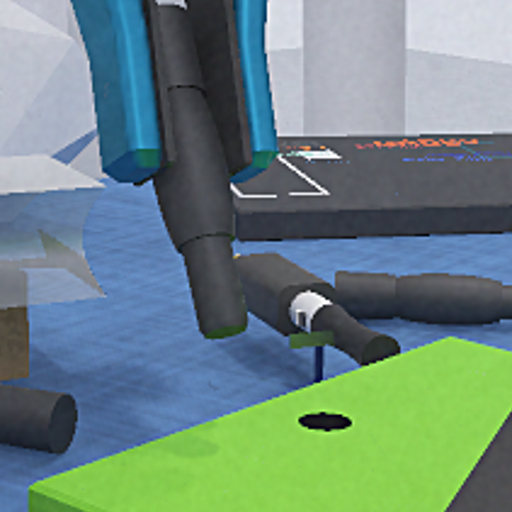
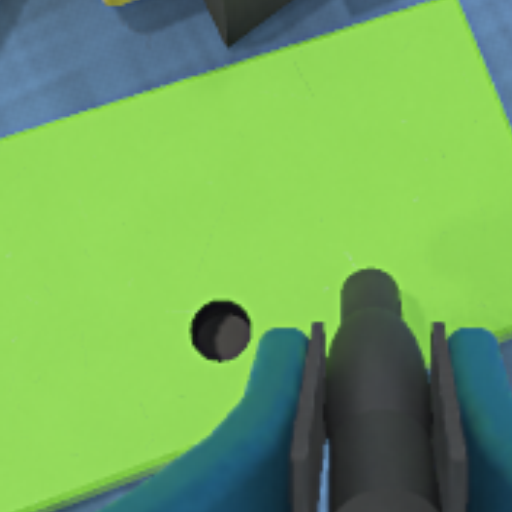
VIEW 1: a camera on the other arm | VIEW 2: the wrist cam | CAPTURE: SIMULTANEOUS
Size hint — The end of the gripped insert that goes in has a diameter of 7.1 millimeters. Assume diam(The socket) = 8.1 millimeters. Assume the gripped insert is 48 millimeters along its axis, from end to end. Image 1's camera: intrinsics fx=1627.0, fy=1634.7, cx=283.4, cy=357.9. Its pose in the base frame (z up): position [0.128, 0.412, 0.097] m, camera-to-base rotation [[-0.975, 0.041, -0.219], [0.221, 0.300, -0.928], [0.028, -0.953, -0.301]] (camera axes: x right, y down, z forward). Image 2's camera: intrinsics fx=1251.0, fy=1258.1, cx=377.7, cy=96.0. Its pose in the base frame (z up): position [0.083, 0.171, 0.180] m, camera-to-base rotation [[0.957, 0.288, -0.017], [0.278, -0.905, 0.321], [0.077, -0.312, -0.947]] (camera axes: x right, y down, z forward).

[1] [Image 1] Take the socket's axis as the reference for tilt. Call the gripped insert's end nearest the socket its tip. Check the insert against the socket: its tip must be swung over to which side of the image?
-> Left
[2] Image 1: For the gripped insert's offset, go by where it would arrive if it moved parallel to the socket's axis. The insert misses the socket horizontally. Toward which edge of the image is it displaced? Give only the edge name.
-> left
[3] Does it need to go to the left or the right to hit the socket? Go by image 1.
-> right
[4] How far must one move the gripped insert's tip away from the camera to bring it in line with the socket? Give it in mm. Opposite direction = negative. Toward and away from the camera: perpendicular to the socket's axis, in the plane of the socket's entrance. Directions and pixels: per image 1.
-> 11
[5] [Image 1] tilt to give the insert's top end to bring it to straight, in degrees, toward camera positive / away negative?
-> +31°
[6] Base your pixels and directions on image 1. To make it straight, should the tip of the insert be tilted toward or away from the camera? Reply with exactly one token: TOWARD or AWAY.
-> AWAY
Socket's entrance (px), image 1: (325, 421)
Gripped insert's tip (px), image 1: (225, 332)
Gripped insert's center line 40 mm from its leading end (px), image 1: (166, 71)
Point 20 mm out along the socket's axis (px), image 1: (329, 291)
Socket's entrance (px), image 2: (221, 330)
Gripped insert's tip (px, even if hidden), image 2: (369, 292)
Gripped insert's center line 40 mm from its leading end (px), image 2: (382, 484)
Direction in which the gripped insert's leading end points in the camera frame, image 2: [-0.04, -0.27, 0.96]
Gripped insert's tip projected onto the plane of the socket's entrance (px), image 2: (360, 313)
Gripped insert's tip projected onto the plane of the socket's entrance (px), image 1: (223, 444)
